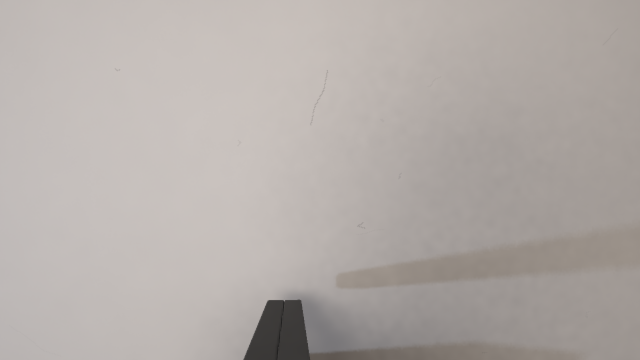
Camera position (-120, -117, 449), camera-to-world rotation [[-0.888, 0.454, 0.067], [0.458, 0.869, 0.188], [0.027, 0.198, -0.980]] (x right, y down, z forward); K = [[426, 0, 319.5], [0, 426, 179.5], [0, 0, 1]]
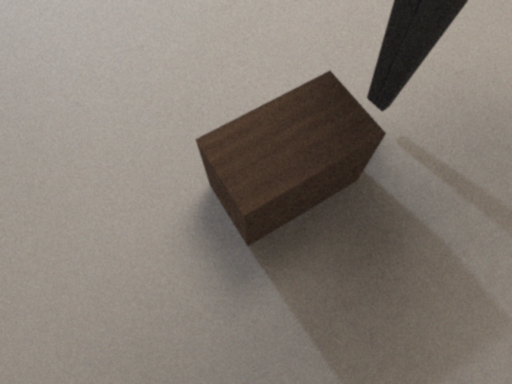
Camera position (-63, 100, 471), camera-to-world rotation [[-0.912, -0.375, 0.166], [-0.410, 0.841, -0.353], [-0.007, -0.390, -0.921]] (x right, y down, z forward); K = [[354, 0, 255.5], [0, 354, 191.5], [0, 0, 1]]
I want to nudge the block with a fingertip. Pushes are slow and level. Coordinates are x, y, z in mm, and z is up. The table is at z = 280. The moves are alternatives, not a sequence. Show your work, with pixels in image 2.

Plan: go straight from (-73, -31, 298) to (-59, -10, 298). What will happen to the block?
Center of mass: (286, 162)
Path: (368, 124) to (334, 144)
Looking along the push, its line passes 1 mm left of the center of mass.
That leaves almost no lever to turn it.
Answer: It slides along with almost no turn.

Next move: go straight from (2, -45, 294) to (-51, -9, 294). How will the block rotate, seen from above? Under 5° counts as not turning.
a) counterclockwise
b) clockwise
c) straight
Center of mass: (286, 162)
Path: (258, 70) to (317, 144)
Looking along the push, its line passes 26 mm left of the center of mass.
Pushing on the left turns it clockwise.
Answer: b

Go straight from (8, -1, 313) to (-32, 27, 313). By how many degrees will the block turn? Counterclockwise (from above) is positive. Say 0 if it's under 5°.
Center of mass: (286, 162)
Path: (216, 100) to (263, 167)
Looking along the push, its line passes 14 mm right of the center of mass.
Pushing on the right turns it counterclockwise.
Answer: 29
